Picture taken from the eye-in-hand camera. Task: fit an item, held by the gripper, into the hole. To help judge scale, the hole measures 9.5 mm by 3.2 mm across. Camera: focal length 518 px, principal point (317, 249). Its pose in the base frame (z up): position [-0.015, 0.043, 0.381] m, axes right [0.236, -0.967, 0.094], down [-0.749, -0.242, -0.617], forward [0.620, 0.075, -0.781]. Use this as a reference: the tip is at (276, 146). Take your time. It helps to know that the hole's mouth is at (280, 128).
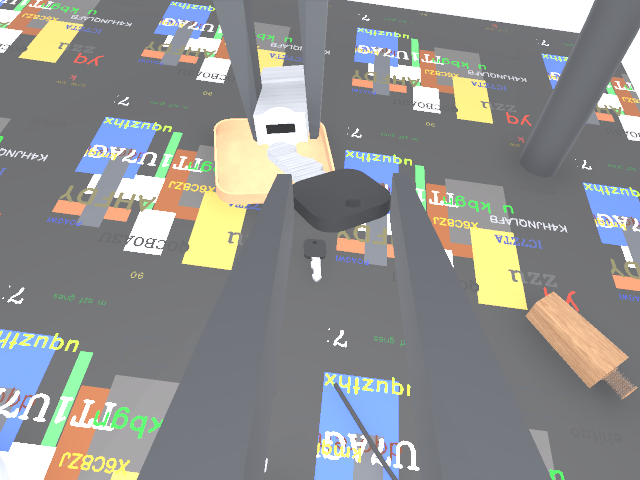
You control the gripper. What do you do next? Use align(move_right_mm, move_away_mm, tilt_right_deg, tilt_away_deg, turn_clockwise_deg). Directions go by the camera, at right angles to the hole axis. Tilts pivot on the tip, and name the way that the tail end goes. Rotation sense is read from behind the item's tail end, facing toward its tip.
align(0.0, 3.2, -29, 12, -3)
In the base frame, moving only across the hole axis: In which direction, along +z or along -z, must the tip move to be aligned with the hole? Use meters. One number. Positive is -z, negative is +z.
0.0031
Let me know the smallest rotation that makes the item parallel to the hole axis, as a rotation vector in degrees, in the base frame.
[-6, -8, -30]
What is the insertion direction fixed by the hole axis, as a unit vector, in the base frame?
[0.96, 0.17, -0.23]
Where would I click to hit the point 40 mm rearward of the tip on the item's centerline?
(347, 205)
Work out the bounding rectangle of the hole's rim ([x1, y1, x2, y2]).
[265, 123, 295, 133]
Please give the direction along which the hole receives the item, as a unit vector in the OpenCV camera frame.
[0.04, -0.61, 0.79]
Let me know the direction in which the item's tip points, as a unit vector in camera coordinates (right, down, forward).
[-0.49, -0.50, 0.72]
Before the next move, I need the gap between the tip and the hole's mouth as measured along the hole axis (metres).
0.0191 m
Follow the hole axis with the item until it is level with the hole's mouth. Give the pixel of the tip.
(282, 119)
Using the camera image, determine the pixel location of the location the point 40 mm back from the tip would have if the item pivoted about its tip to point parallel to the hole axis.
(259, 224)
